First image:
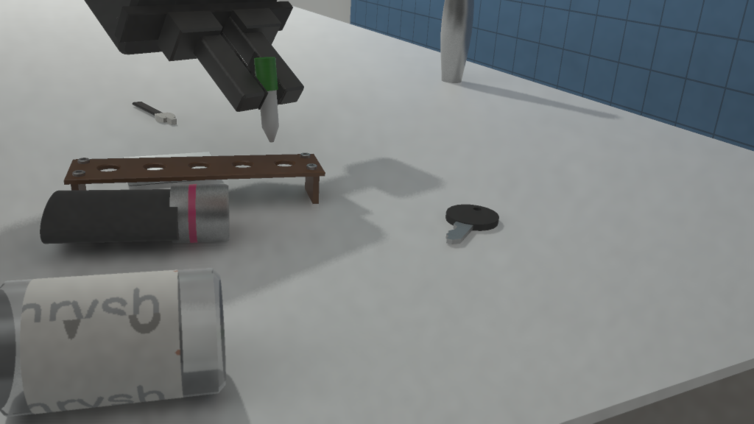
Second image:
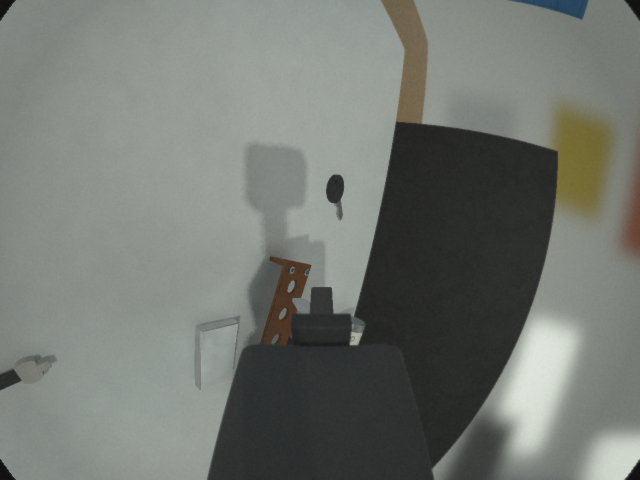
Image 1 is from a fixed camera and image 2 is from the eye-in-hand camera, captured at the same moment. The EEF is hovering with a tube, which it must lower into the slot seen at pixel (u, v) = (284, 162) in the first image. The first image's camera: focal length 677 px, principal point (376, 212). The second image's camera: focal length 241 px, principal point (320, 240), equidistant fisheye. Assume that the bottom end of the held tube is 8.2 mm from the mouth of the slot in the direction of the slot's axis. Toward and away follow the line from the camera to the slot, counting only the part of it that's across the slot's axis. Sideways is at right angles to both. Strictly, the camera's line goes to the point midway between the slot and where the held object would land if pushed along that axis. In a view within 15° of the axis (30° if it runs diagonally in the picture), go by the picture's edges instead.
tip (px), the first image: (271, 141)
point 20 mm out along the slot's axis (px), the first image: (284, 122)
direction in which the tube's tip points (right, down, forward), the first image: [0.04, 0.95, 0.30]
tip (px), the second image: (293, 299)
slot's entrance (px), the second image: (292, 287)
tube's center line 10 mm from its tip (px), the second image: (304, 306)
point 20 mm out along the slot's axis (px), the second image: (317, 298)
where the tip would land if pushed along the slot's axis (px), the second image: (283, 294)
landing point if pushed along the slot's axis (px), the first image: (271, 158)
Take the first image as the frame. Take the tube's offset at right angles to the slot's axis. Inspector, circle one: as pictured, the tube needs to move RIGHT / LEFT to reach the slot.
Right
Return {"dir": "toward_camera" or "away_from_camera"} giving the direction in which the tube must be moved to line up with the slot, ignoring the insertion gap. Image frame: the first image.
{"dir": "toward_camera"}
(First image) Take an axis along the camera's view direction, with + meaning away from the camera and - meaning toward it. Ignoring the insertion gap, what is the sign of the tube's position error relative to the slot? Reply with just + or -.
+
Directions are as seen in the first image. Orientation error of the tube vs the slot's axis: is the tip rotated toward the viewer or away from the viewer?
toward
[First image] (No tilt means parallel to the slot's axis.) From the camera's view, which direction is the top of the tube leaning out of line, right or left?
Left
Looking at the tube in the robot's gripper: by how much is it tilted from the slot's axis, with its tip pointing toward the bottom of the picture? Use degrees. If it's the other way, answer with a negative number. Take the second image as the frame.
-5
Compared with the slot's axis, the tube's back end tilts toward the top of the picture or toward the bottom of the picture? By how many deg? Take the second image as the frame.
down, 5°
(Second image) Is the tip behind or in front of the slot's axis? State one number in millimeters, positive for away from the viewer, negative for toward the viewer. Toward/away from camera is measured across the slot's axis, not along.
-6.6
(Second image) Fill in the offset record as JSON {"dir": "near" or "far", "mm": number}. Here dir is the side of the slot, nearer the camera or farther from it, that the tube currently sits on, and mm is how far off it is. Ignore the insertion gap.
{"dir": "near", "mm": 6.6}
